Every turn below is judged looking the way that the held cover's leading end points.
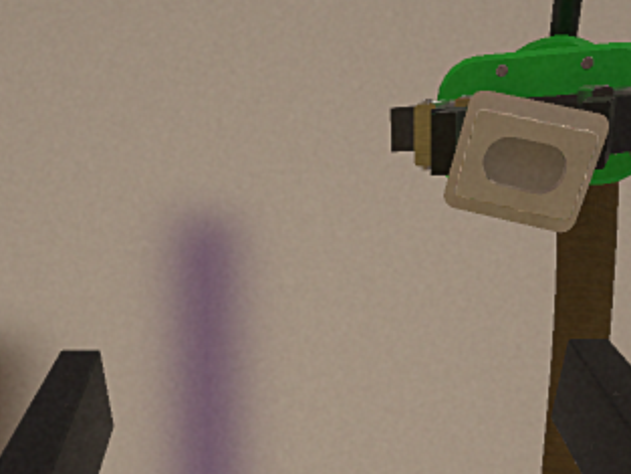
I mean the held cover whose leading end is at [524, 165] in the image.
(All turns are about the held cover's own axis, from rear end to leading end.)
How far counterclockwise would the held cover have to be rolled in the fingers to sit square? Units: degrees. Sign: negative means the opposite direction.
-15

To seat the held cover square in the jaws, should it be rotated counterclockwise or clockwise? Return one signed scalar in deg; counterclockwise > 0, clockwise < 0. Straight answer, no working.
-15

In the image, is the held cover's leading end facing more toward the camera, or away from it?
toward
